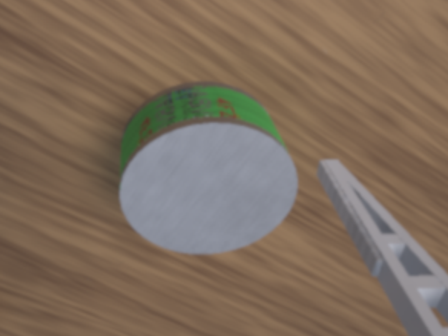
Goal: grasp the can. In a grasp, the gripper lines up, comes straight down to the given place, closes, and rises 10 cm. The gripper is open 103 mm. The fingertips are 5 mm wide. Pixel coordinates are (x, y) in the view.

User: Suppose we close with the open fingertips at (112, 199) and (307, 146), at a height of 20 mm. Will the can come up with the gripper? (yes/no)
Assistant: yes
